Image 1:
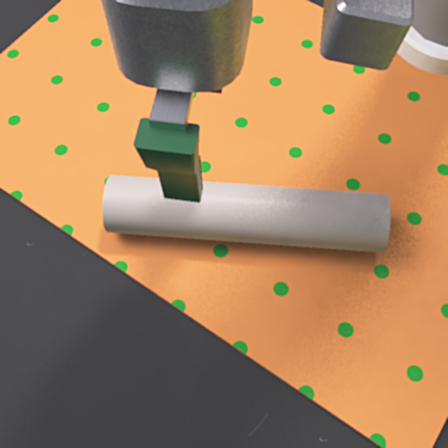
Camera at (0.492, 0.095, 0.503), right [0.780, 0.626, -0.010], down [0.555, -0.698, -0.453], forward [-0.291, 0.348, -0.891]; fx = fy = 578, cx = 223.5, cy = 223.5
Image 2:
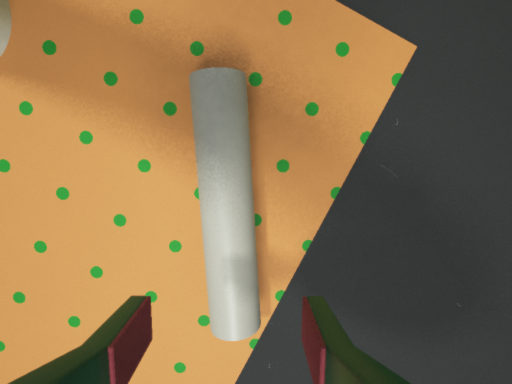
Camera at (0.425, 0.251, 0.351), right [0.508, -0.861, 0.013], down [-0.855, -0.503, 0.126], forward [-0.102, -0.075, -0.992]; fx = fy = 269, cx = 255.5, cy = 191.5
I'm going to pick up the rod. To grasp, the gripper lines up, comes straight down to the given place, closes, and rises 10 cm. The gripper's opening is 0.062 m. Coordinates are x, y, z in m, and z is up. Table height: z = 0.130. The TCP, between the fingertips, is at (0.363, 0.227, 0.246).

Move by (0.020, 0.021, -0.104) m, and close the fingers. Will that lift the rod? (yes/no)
yes

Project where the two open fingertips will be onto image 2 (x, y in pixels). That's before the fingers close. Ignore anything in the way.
(189, 206) and (268, 206)

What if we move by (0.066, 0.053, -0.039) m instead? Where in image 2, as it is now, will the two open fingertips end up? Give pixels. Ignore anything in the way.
(149, 123) and (268, 124)

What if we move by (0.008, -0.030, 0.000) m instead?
(224, 336) and (372, 336)

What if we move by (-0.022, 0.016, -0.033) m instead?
(129, 300) and (244, 300)

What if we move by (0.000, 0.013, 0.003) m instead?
(120, 307) and (275, 307)

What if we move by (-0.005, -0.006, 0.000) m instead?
(160, 334) and (308, 333)

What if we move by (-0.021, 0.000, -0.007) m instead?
(135, 346) and (274, 346)

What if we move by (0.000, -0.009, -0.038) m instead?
(191, 284) and (302, 284)

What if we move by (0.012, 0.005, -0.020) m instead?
(170, 268) and (298, 268)
